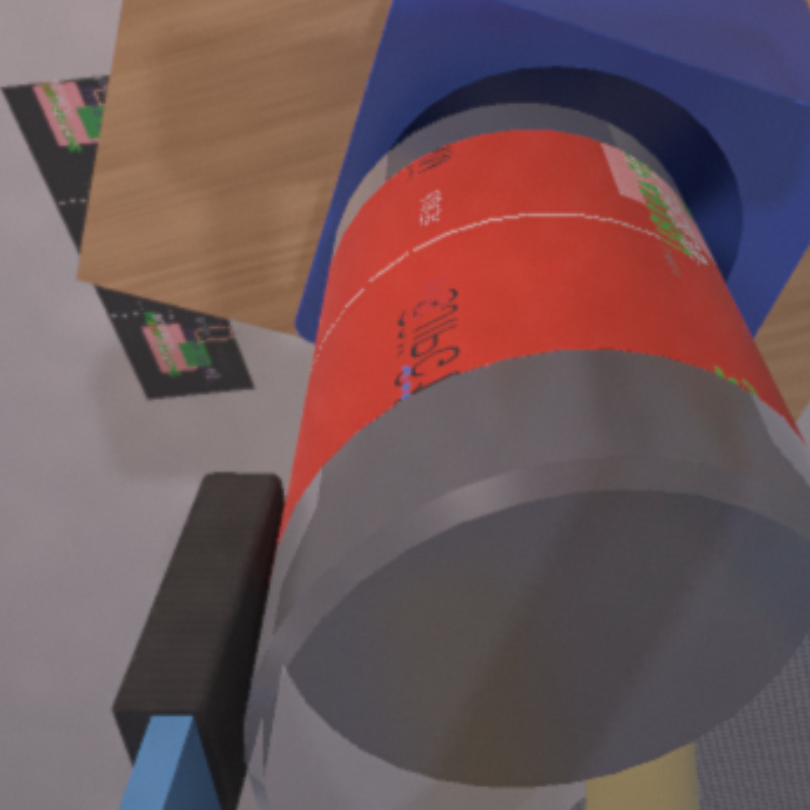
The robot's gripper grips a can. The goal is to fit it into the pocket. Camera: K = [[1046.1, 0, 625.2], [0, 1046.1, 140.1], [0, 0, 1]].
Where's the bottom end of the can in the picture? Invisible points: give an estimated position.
[517, 266]

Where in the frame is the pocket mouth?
[557, 232]

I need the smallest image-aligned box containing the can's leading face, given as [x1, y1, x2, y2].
[346, 111, 680, 405]

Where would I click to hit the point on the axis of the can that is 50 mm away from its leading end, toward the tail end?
[542, 440]

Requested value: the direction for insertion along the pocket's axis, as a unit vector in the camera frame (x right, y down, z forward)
[-0.04, -0.51, 0.86]

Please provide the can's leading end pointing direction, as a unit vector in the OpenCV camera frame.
[-0.17, -0.38, 0.91]

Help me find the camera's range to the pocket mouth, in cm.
20.3 cm

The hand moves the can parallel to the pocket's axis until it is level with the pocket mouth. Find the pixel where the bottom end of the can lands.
[520, 232]

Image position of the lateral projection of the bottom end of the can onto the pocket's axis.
[556, 266]

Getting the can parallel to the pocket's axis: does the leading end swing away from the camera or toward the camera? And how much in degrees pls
toward, 9 deg

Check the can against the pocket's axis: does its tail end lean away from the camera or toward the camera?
toward

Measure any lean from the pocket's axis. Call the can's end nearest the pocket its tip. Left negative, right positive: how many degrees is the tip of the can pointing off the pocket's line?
-7°

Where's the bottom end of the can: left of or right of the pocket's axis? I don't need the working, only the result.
left

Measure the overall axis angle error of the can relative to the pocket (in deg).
11 deg
